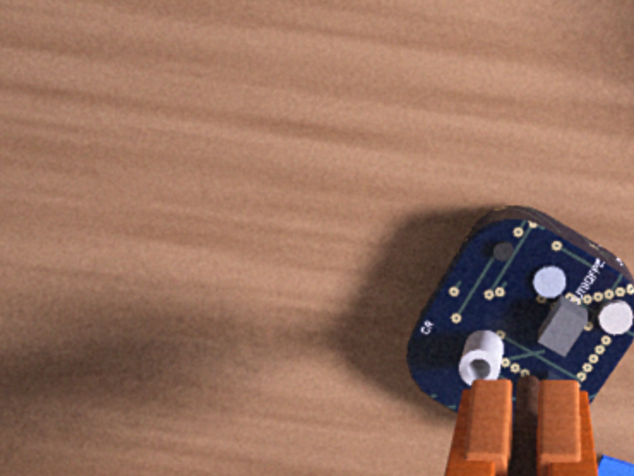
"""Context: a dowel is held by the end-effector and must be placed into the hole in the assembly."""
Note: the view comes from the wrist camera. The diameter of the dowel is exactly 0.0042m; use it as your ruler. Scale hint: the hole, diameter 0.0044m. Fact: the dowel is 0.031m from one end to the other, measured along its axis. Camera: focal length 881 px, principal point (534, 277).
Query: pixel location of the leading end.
(528, 385)
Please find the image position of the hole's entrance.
(479, 369)
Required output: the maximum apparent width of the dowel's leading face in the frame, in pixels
23 px
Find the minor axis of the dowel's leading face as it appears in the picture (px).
21 px
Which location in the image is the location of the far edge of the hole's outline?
(477, 379)
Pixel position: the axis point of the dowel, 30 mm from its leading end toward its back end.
(523, 470)
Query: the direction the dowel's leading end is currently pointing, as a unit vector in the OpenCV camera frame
[0.02, -0.30, 0.95]
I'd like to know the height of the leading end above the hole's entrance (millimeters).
9.1 mm
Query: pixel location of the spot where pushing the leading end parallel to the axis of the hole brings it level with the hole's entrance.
(530, 365)
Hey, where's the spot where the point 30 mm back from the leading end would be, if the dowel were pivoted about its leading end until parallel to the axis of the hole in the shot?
(520, 471)
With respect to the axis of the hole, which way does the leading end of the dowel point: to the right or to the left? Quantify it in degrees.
left, 0.7°
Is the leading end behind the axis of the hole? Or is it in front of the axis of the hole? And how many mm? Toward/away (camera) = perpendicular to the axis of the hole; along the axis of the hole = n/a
in front, 2.4 mm
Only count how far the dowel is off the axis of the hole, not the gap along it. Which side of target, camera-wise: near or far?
Near.
